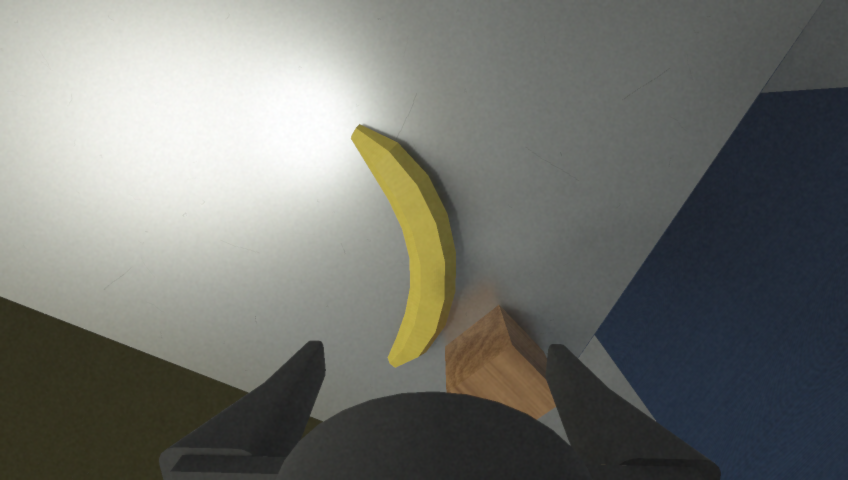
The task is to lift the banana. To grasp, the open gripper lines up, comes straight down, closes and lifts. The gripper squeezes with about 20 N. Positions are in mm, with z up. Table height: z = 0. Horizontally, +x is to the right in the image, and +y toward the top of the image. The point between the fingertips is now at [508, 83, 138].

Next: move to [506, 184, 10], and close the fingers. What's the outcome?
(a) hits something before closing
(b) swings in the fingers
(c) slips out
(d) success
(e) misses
e

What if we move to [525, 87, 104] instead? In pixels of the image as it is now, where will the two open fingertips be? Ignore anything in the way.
[378, 311] and [564, 313]

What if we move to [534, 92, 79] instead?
[400, 282] and [568, 284]
